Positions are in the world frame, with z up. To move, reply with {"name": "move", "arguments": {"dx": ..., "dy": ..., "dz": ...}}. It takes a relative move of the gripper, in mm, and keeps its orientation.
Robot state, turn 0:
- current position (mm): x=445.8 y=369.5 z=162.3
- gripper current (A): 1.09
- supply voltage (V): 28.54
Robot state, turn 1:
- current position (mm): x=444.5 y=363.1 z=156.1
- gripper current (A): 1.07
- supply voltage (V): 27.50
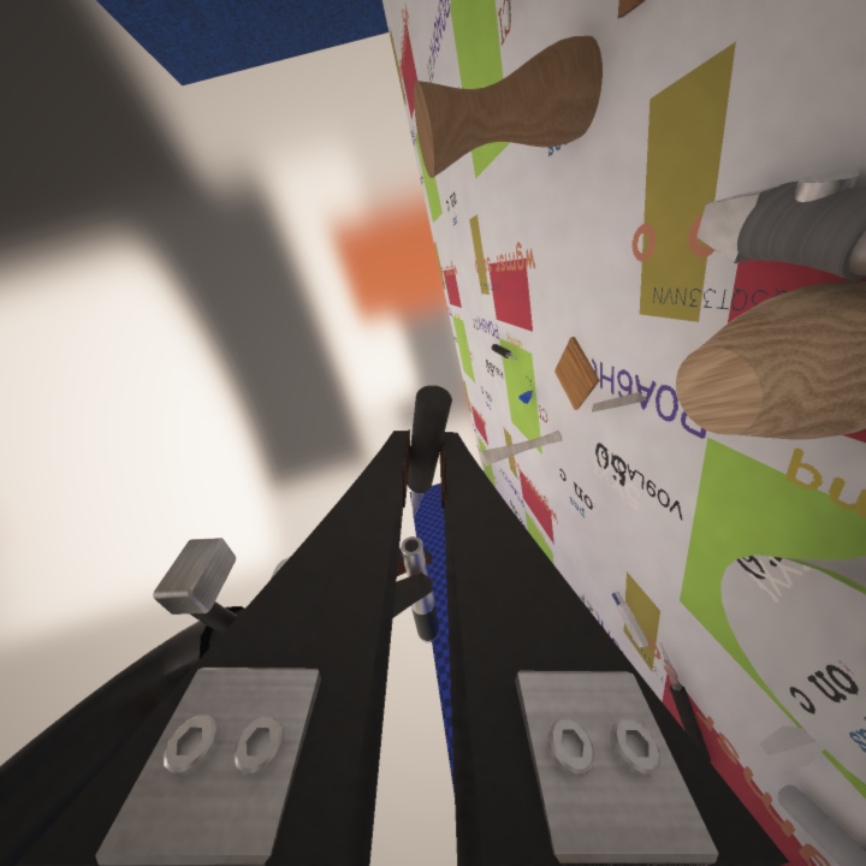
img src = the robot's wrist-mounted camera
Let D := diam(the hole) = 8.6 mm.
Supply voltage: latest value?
27.50 V

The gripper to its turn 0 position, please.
{"name": "move", "arguments": {"dx": 1.3, "dy": 6.4, "dz": 6.2}}
